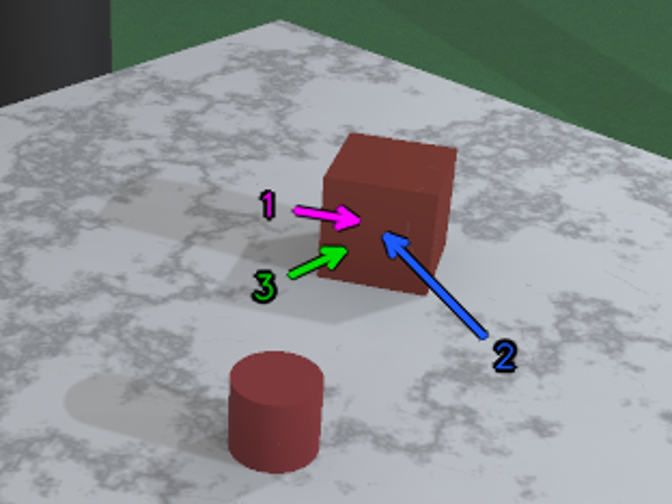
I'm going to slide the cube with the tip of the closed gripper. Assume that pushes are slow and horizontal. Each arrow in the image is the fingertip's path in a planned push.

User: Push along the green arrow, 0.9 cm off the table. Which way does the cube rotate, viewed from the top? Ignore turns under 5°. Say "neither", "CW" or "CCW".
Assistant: CW
